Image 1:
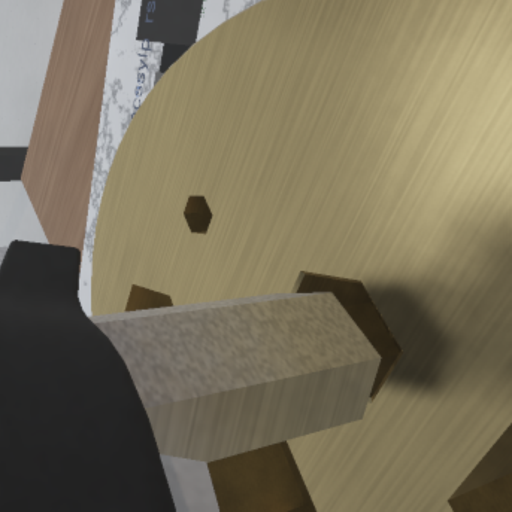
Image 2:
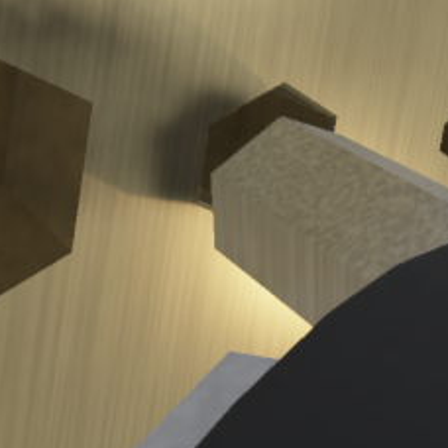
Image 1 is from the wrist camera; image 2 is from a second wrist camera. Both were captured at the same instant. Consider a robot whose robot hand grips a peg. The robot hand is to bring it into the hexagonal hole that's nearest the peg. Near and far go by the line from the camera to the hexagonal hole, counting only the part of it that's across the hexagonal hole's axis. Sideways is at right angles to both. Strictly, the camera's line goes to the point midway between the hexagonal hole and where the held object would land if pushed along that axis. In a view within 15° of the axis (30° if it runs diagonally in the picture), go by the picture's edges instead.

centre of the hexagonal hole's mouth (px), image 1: (333, 332)
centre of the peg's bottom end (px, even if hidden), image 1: (318, 350)
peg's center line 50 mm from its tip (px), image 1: (154, 381)
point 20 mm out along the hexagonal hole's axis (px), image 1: (279, 343)
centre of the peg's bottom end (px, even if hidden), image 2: (280, 186)
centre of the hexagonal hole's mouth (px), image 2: (272, 156)
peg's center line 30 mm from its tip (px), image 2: (368, 241)
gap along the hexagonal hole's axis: 13.2 mm
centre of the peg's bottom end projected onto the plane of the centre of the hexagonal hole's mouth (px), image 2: (247, 167)
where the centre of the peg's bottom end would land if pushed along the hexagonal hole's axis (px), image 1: (354, 342)
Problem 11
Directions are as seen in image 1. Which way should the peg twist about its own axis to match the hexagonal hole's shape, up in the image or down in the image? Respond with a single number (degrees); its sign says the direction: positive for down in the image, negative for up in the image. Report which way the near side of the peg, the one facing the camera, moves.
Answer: 11
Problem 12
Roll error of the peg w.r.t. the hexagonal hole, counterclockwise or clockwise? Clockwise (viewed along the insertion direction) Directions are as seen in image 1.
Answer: counterclockwise
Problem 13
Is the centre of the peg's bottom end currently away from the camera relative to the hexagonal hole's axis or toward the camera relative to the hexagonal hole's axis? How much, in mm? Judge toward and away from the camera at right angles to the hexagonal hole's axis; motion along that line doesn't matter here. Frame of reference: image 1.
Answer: toward, 4.8 mm
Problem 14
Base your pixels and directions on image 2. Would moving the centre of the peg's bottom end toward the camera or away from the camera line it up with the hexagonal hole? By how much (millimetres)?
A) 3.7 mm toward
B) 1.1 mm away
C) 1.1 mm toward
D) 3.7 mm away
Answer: D
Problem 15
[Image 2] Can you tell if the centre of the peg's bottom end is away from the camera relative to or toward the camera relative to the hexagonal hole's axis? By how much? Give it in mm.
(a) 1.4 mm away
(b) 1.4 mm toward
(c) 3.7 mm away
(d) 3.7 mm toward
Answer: d
